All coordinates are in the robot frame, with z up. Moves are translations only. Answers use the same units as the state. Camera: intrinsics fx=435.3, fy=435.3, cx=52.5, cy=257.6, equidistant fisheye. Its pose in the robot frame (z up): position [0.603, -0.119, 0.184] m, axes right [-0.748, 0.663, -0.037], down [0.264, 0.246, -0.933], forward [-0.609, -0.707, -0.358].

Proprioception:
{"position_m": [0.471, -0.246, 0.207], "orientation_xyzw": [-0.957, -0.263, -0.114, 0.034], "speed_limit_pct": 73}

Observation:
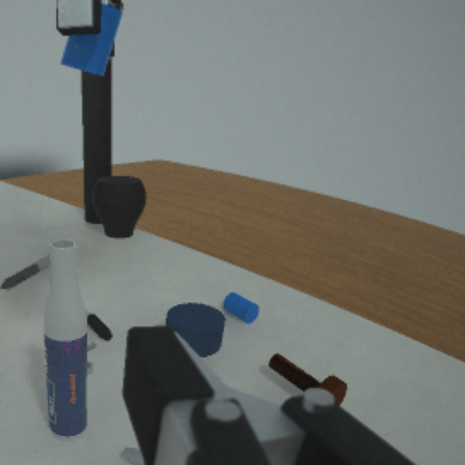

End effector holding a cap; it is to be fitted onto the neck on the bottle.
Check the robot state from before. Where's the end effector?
[0.471, -0.246, 0.207]
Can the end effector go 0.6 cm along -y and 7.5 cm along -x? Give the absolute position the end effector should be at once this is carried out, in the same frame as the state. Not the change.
[0.396, -0.252, 0.207]
